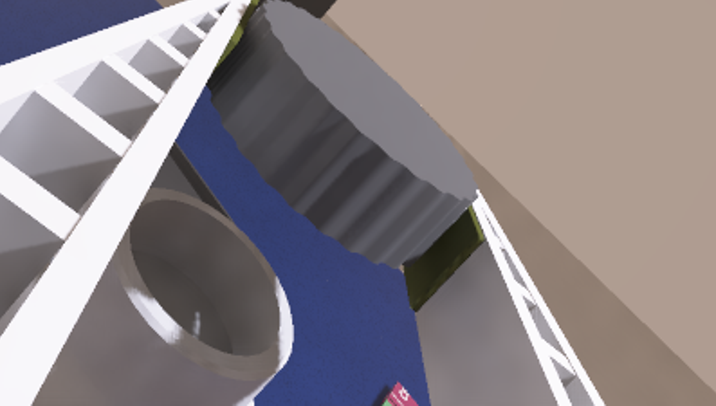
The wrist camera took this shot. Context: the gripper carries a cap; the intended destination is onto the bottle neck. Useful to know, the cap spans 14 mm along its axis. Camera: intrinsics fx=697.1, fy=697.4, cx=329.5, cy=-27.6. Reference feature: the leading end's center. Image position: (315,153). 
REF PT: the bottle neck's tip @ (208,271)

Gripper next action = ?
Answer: It's lined up and straight, so guide it straight on.
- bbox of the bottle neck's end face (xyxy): [115, 188, 292, 372]
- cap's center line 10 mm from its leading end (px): (355,109)
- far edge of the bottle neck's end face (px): (243,232)
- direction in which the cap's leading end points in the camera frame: [-0.65, 0.75, 0.12]
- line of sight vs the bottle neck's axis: 59.4°
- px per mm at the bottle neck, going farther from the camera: 3.2

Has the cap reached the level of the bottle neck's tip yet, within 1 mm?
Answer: no
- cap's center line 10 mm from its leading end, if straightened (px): (354,109)
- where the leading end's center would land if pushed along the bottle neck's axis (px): (209,273)
